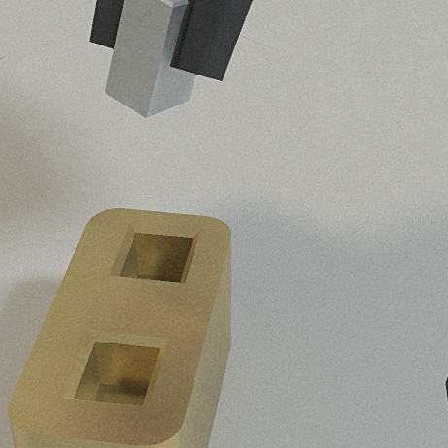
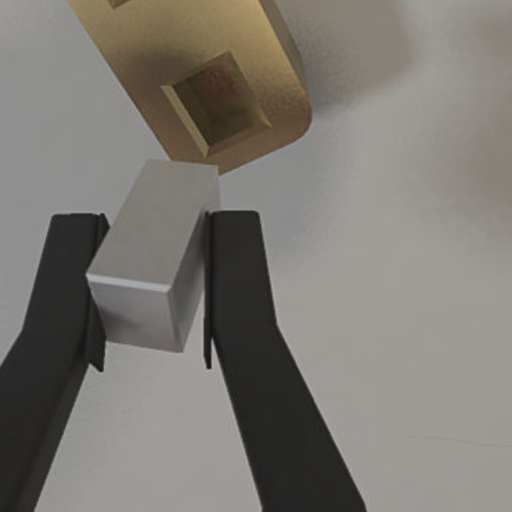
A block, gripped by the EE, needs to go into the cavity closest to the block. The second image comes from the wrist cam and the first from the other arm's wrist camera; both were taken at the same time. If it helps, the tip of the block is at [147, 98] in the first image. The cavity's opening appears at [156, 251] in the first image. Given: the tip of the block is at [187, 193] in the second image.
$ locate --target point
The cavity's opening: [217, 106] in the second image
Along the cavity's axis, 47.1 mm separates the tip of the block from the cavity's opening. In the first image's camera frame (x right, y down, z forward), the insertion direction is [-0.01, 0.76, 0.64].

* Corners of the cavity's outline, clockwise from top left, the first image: [135, 227], [193, 232], [179, 277], [118, 271]
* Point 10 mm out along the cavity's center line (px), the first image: [154, 220]
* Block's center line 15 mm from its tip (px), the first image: [160, 39]
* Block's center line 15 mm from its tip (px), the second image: [162, 254]
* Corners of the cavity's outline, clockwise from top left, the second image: [170, 88], [226, 60], [262, 124], [208, 150]
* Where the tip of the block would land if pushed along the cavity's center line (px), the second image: [209, 97]
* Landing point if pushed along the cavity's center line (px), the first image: [156, 259]

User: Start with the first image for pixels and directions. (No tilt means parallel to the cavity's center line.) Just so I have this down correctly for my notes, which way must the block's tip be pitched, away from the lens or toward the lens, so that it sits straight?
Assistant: Away

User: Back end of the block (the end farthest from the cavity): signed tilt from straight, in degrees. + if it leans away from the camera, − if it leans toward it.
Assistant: 2°

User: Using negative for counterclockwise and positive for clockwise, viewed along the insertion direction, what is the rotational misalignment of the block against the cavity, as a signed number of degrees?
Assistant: +27°

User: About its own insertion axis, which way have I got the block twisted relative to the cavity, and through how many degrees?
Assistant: Clockwise, through 27 degrees.

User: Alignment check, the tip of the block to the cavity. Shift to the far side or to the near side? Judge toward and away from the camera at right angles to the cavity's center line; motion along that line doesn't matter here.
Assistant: Far side

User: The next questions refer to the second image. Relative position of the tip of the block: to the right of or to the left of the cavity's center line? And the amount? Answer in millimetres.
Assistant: 2.4 mm left

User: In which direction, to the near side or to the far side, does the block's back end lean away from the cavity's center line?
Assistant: Far side

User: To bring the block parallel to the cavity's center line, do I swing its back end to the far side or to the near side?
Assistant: Near side
